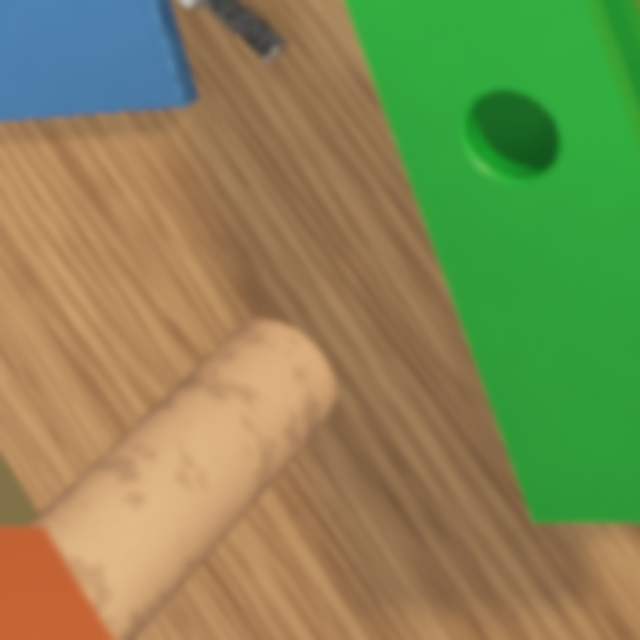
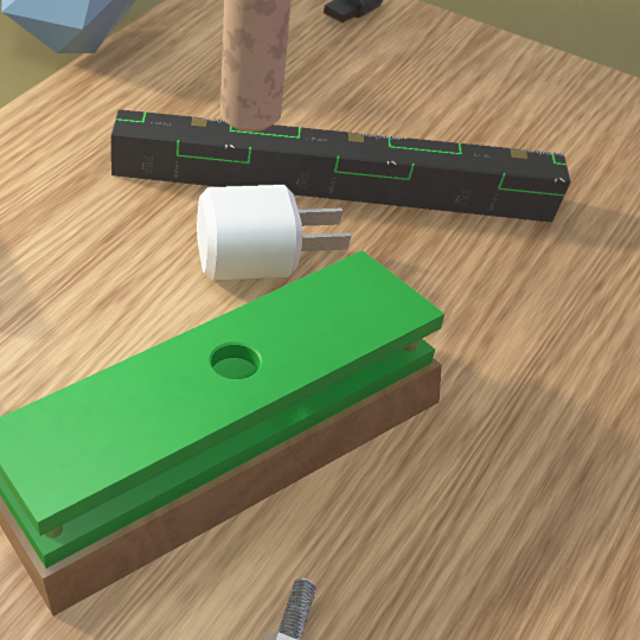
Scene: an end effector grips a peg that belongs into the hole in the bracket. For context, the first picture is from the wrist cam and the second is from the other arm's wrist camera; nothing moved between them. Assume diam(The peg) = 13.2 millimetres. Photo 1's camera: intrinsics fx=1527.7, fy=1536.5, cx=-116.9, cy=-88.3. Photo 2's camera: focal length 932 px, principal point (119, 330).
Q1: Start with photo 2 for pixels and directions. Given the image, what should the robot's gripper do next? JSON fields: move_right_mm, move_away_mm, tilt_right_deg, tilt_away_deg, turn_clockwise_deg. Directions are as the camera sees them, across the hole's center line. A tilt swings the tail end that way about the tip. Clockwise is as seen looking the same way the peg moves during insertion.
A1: {"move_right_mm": -0.1, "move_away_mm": 0.0, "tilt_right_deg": 0, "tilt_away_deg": 0, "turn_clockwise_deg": 0}
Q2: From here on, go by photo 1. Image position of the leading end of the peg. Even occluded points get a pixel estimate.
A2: (285, 369)
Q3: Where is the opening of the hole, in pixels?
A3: (509, 136)
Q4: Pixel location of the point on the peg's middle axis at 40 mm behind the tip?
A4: (93, 567)
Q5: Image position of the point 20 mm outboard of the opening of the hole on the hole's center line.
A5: (461, 186)
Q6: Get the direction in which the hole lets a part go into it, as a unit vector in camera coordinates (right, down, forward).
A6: [0.63, -0.23, 0.74]
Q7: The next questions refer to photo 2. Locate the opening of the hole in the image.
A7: (235, 360)
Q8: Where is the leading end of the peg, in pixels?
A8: (250, 119)
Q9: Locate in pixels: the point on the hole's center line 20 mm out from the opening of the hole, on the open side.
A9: (238, 306)
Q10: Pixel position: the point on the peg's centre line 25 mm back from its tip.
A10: (256, 10)
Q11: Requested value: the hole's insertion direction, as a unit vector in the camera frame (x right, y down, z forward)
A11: [0.04, 0.72, 0.69]
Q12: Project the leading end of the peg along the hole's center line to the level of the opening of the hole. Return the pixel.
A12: (235, 360)
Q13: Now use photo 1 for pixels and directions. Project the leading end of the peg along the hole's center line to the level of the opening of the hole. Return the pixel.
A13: (509, 137)
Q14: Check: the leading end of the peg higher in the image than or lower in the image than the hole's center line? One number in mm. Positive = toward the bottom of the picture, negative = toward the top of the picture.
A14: 0.1
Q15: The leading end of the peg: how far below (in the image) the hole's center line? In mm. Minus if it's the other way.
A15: 0.1
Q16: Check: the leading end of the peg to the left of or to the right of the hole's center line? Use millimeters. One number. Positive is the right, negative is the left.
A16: 0.0
